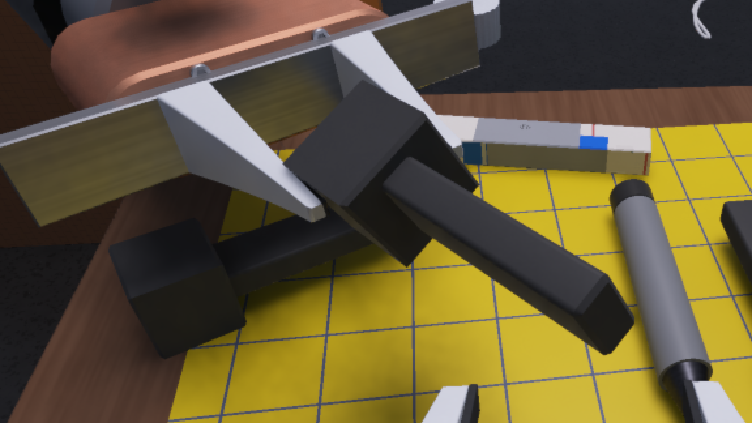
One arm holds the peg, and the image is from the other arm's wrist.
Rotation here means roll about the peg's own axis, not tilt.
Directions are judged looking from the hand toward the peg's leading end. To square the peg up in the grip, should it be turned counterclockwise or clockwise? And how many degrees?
counterclockwise, 26.3 degrees
